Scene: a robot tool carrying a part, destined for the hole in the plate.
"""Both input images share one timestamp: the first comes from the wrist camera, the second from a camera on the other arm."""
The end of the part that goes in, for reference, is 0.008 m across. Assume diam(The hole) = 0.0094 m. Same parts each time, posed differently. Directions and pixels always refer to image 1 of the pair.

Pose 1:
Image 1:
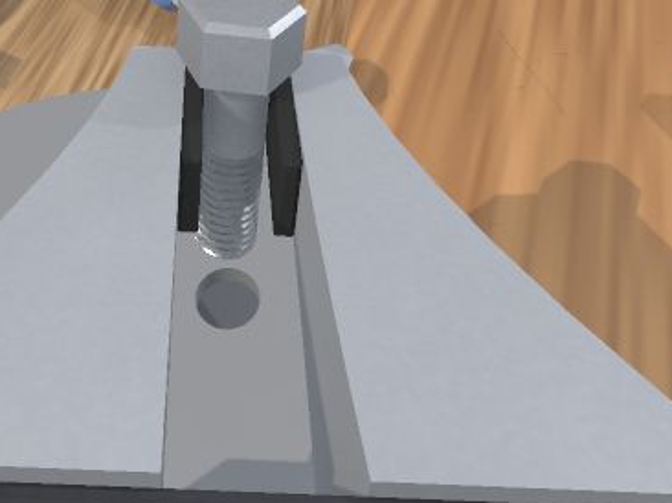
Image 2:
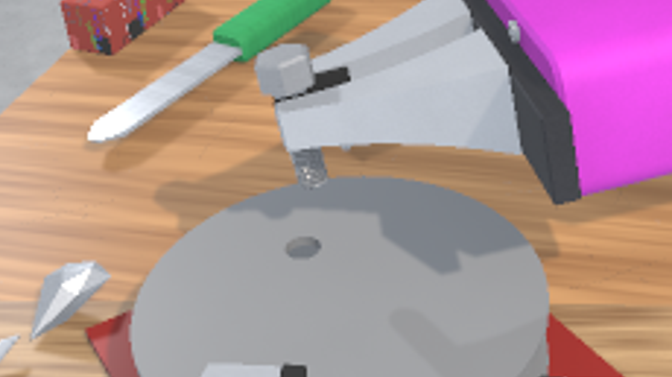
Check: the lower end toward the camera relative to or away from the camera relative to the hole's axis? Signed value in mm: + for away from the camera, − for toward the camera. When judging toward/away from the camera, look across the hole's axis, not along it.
-5.0
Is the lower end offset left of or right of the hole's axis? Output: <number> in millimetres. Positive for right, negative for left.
0.4
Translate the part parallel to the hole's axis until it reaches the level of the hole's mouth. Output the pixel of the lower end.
[232, 330]

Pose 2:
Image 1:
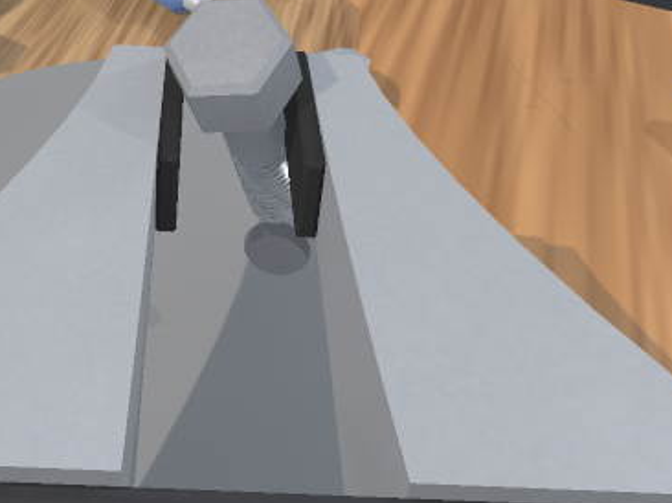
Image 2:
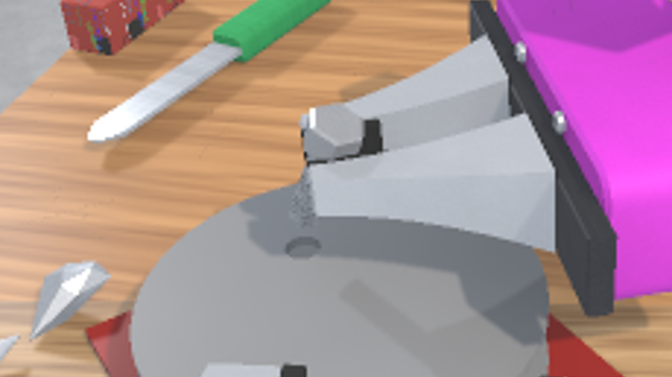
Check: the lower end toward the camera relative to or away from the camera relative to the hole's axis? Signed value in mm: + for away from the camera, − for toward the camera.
-1.2
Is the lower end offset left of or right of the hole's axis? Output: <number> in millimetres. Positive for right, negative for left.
-0.7
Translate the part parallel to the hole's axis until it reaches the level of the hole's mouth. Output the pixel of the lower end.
[271, 253]

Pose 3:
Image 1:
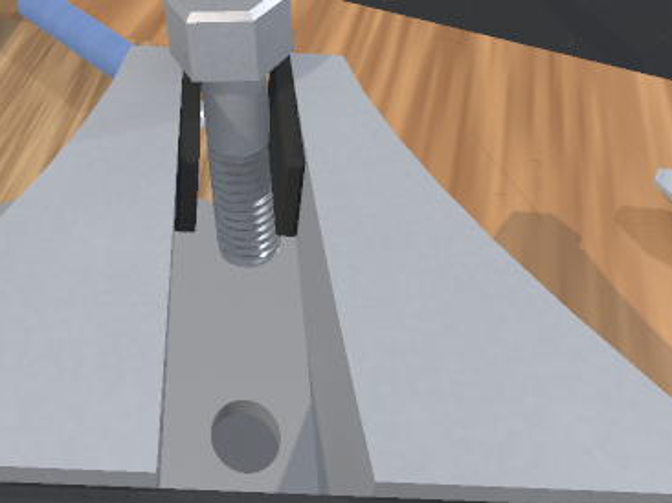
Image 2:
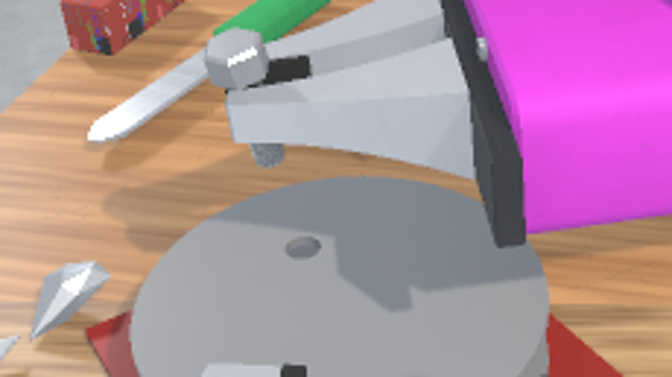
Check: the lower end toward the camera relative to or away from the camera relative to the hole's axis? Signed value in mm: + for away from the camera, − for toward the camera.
4.4
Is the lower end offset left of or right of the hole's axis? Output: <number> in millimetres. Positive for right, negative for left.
-2.0
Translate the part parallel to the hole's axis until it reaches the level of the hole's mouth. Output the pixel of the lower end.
[234, 399]

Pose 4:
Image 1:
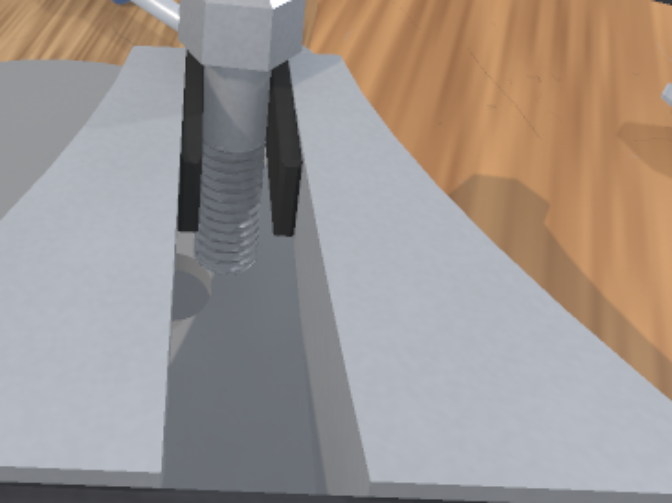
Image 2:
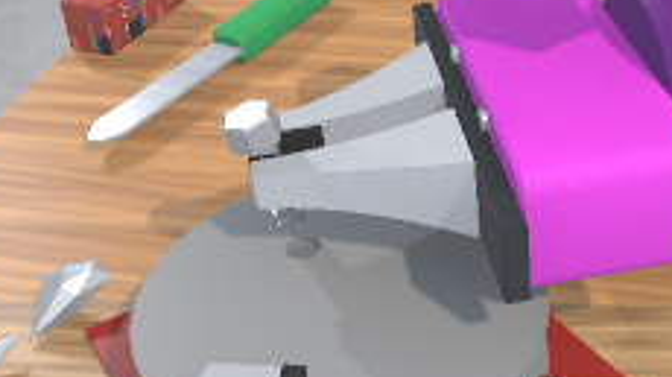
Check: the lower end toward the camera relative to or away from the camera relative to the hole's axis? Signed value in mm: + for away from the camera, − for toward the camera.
1.4
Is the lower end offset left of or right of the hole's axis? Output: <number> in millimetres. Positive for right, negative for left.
6.1
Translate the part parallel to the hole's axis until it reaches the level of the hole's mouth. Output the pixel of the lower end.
[222, 279]

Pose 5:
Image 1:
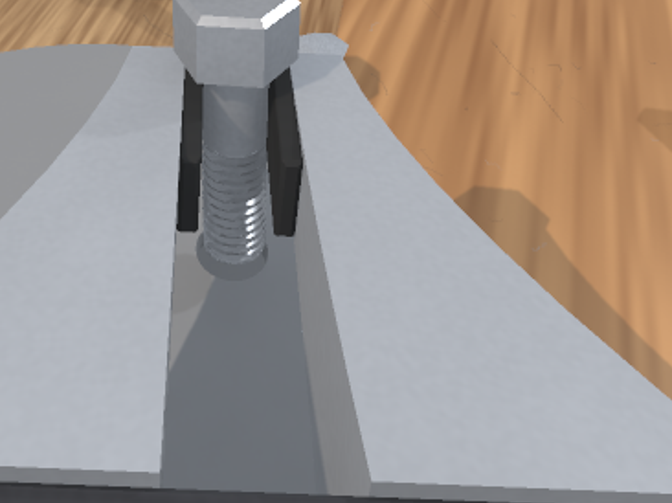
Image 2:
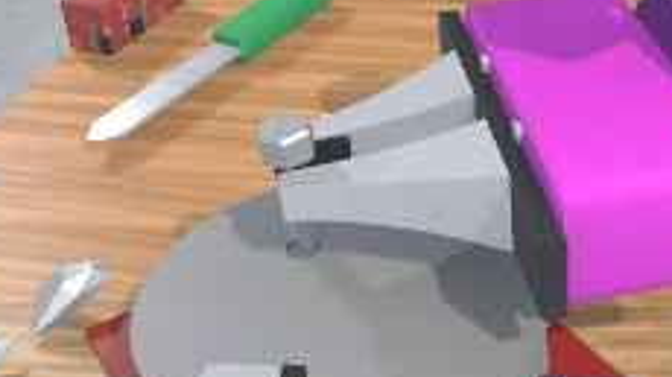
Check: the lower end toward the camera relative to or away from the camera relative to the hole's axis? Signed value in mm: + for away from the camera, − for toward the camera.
-2.0
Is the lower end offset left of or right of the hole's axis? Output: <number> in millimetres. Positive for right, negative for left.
0.2
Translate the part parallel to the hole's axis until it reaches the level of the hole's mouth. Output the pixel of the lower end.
[232, 262]
